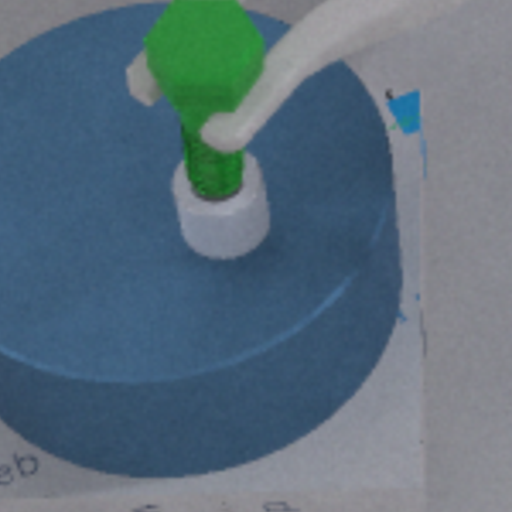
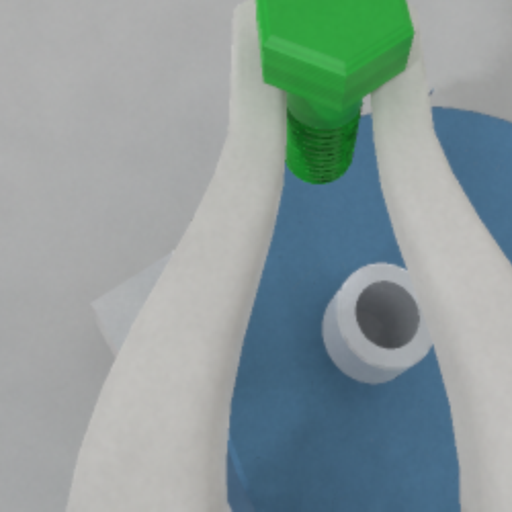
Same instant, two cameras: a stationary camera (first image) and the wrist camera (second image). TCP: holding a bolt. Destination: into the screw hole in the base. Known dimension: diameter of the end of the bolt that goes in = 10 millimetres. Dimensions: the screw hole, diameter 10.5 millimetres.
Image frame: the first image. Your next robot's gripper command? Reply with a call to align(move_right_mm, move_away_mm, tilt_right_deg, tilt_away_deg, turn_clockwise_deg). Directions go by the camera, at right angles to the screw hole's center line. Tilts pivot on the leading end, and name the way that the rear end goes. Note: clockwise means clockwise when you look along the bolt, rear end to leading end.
align(0.0, 21.7, -4, 7, 0)

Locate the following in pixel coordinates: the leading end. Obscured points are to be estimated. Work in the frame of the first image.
(215, 172)

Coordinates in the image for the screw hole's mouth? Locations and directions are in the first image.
(216, 179)

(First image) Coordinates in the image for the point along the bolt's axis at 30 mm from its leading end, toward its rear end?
(205, 59)

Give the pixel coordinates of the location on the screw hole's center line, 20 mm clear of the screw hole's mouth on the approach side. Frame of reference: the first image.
(201, 103)

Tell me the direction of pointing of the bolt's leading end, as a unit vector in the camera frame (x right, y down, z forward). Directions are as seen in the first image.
[-0.01, 0.35, 0.94]

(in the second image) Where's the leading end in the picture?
(317, 153)

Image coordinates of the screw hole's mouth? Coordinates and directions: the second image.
(387, 314)

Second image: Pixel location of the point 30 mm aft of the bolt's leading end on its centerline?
(329, 30)

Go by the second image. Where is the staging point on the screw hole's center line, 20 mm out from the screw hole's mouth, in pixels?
(423, 279)

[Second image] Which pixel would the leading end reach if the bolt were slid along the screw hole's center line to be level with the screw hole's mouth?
(288, 219)

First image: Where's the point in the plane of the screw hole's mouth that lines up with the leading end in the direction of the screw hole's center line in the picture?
(236, 273)

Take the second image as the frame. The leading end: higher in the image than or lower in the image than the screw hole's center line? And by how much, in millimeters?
Higher, 15 mm

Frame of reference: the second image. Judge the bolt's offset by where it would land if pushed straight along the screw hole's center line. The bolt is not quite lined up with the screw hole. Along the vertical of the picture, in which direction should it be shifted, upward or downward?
Downward
